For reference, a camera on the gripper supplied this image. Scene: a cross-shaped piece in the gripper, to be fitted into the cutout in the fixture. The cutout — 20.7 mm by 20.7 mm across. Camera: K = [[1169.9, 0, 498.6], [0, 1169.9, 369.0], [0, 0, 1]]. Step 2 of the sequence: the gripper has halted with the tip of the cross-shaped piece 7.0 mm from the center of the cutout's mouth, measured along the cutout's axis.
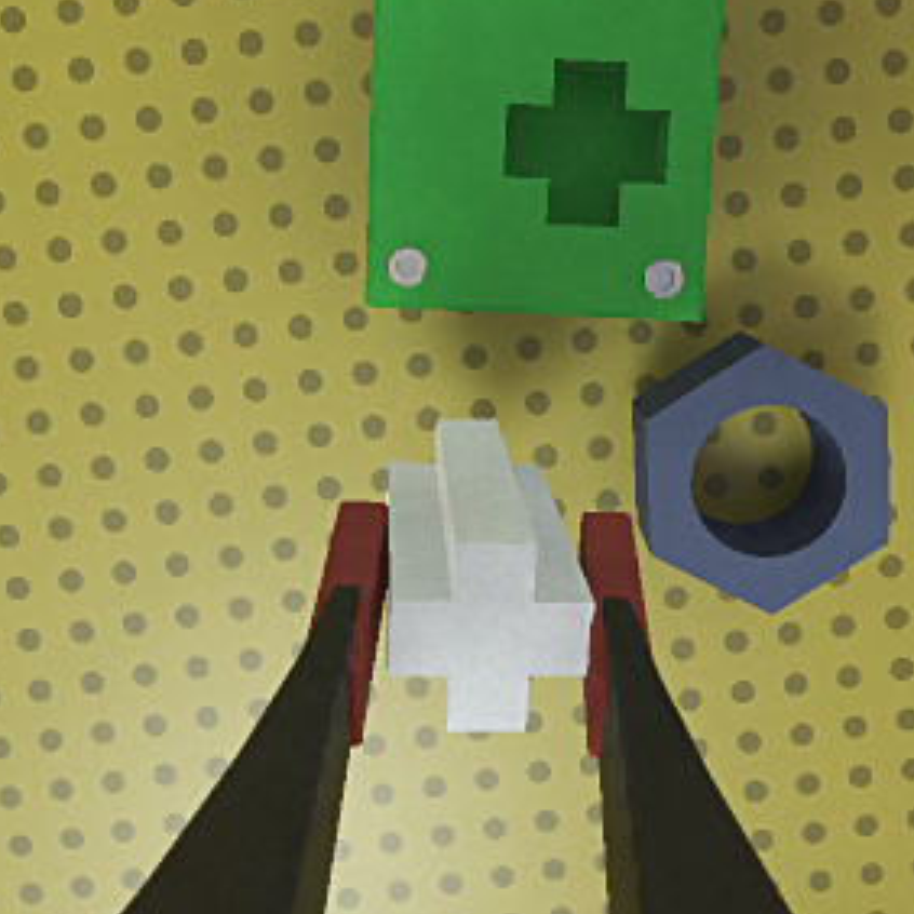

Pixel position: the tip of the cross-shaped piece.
(463, 491)

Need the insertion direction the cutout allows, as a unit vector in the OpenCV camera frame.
[0.00, -0.14, 0.99]

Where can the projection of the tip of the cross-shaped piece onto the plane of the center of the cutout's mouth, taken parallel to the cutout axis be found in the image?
(465, 478)

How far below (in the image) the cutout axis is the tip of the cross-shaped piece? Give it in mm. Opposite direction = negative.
43

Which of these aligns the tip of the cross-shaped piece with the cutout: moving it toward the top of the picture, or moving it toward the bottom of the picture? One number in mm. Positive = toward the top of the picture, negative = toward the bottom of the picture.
43

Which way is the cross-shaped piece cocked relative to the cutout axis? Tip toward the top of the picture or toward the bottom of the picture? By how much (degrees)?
6° up

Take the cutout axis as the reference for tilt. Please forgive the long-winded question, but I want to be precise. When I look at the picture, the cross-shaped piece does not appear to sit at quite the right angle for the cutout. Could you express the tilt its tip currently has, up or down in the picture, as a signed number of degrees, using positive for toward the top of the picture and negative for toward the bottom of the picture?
+6°

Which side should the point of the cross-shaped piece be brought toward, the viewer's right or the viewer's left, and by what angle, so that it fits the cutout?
The viewer's right, 5°

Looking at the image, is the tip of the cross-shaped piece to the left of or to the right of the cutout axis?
Left

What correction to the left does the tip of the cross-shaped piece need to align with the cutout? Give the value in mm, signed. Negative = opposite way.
-16

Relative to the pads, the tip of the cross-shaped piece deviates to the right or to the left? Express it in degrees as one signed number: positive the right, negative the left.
-6

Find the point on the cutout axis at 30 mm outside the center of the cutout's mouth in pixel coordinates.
(608, 128)

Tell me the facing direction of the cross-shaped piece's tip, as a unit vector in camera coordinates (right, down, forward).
[-0.09, -0.24, 0.97]

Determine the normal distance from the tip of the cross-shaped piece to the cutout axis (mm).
46
